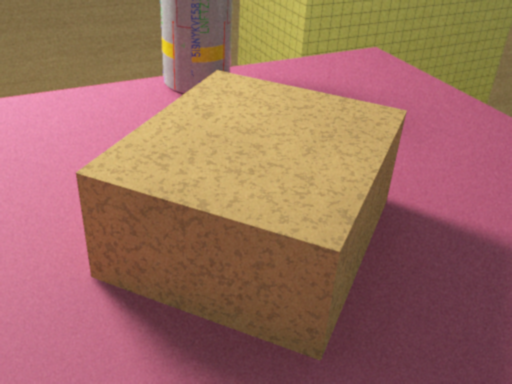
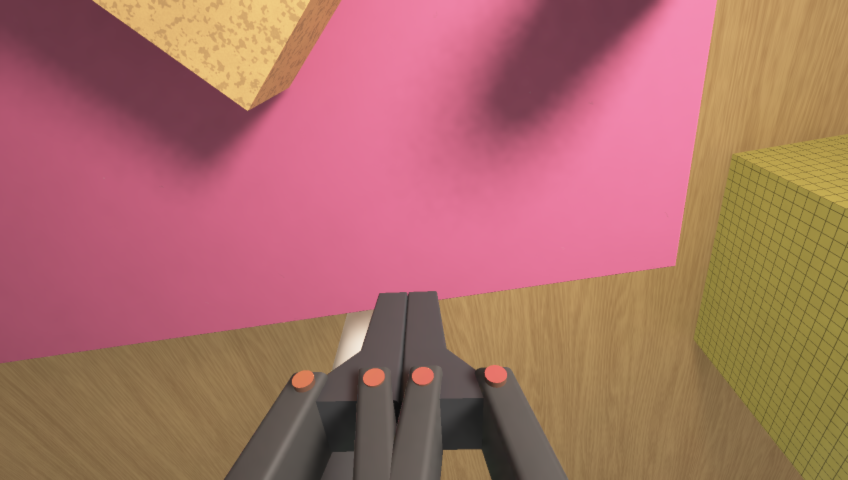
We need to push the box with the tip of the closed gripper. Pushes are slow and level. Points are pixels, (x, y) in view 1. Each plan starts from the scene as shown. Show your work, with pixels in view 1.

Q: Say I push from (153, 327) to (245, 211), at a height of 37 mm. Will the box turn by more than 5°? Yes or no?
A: Center of mass: (259, 188)
Looking along the push, its line passes 3 mm right of the center of mass.
That leaves almost no lever to turn it.
Answer: No

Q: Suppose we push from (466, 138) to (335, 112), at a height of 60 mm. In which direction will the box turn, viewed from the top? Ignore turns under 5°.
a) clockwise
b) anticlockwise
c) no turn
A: Center of mass: (259, 188)
Looking along the push, its line passes 76 mm right of the center of mass.
Pushing on the right turns it counterclockwise.
Answer: b

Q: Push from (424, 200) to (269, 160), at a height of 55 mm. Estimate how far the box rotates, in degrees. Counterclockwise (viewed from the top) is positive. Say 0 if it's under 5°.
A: Center of mass: (259, 188)
Looking along the push, its line passes 2 mm right of the center of mass.
That leaves almost no lever to turn it.
Answer: 0
